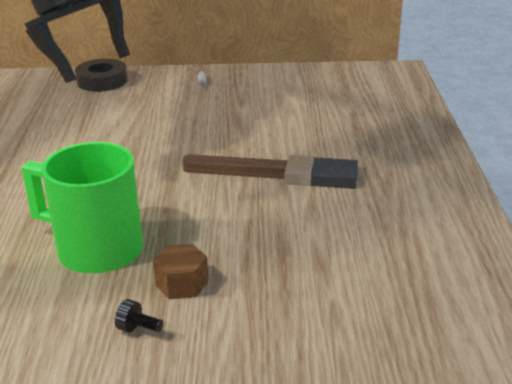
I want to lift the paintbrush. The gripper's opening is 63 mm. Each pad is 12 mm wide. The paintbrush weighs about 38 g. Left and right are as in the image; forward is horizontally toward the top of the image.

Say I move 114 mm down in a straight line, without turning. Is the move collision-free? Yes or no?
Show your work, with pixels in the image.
Path of the gripper's tip: [99, 68] to [113, 178]
Height above the table: 133 mm to 19 mm
Nothing is in the way.
Answer: Yes
